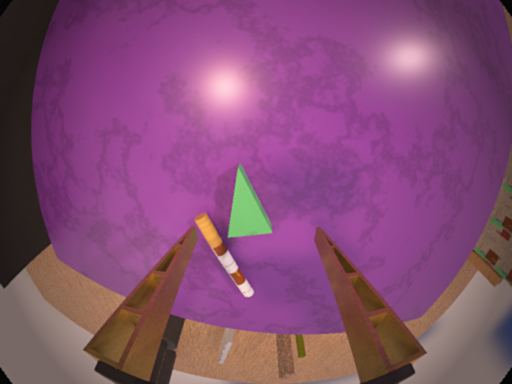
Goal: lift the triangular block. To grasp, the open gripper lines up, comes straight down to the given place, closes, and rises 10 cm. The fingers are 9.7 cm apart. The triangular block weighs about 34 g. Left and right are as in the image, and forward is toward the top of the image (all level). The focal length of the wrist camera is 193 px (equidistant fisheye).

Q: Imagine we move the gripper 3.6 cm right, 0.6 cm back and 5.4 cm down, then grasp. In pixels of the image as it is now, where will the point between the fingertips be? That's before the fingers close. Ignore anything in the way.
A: (290, 210)

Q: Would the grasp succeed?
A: No.
